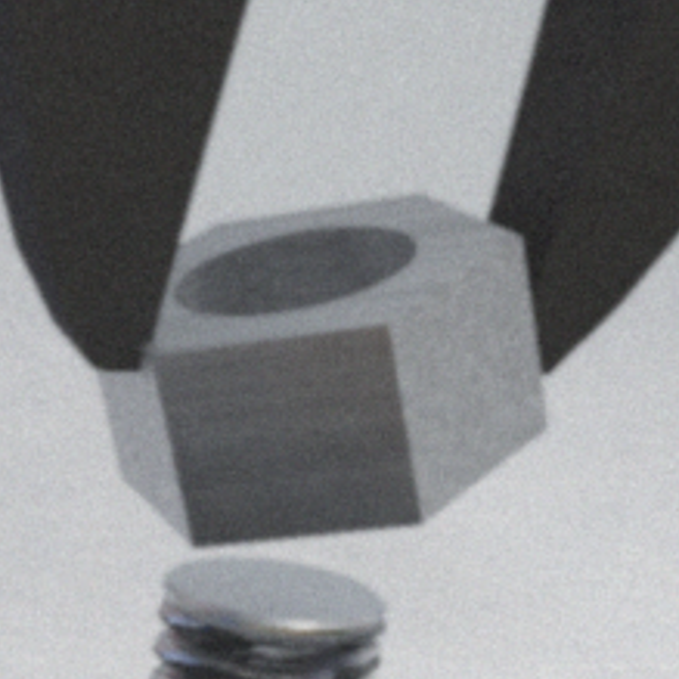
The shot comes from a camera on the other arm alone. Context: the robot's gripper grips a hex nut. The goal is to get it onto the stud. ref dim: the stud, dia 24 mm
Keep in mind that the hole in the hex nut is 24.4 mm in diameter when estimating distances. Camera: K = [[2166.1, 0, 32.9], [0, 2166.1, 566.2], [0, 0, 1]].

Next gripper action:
Tilt the hex nut's top 17.2 degrees right and 11.5 degrees away from the camera, pivoting on its lower end. Move the hex nut 3.6 mm left and 5.6 mm toward the camera. Then guide it straight on.
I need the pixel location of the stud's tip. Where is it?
[275, 587]
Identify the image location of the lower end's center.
[329, 456]
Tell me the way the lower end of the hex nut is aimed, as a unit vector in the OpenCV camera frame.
[0.23, 0.88, 0.41]
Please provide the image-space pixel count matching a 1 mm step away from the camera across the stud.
2.7
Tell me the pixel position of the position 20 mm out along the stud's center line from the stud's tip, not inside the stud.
[301, 396]
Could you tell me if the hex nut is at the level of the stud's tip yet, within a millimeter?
no
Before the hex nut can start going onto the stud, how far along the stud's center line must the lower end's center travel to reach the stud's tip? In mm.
13.1 mm
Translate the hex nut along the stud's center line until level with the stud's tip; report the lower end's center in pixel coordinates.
[311, 577]
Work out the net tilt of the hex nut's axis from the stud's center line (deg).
20.6
